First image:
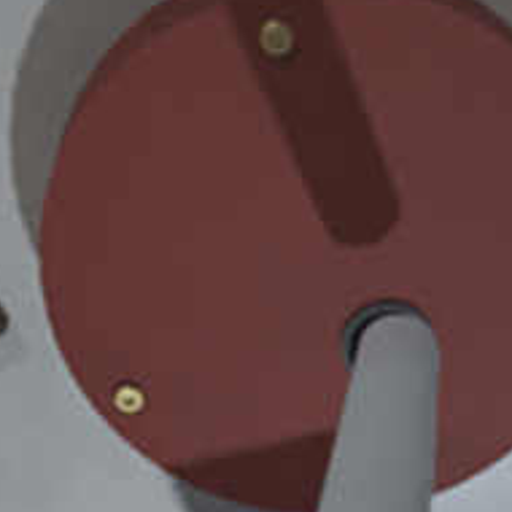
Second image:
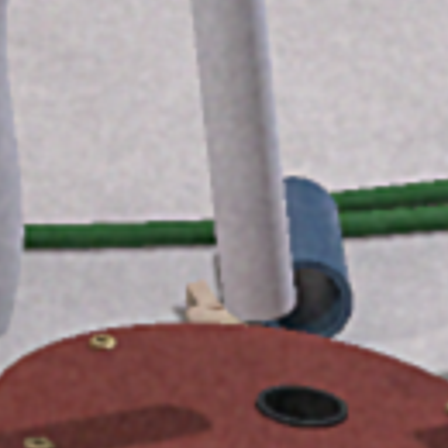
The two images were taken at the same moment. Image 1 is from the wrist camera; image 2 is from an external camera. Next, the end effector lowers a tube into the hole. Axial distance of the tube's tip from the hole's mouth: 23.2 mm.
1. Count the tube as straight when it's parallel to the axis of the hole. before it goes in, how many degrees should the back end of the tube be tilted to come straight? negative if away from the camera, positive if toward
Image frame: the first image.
-14.0°
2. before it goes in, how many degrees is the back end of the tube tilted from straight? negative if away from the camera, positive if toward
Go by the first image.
+14.0°
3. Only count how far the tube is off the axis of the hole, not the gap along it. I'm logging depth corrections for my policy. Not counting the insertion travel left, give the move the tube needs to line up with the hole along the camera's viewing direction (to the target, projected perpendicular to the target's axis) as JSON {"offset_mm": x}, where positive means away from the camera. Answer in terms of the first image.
{"offset_mm": 11.3}
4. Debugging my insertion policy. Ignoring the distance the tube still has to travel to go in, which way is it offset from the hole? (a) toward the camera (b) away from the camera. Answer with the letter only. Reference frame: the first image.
a
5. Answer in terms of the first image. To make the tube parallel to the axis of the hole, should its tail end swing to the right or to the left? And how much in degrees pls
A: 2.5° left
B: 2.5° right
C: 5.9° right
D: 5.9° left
C
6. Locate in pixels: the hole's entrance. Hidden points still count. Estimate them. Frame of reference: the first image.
[388, 347]
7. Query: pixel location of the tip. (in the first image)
[399, 354]
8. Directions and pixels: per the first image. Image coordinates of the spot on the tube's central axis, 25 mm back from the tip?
[392, 398]
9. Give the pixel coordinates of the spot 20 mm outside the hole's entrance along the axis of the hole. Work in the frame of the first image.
[399, 399]
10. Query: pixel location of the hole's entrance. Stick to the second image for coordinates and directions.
[302, 403]
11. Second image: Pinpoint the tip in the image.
[259, 301]
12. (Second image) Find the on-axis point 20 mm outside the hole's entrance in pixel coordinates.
[311, 315]
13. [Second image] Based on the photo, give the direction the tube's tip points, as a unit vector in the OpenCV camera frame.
[0.17, 0.88, 0.44]
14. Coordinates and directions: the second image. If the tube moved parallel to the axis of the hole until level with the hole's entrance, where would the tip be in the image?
[248, 404]
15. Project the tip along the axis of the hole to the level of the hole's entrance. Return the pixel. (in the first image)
[386, 294]
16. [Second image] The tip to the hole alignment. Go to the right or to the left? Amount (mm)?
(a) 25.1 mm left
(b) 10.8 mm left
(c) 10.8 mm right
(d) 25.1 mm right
c
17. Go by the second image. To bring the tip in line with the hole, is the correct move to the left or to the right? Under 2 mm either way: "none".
right
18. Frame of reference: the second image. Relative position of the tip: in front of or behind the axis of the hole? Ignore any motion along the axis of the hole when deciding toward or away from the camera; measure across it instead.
in front
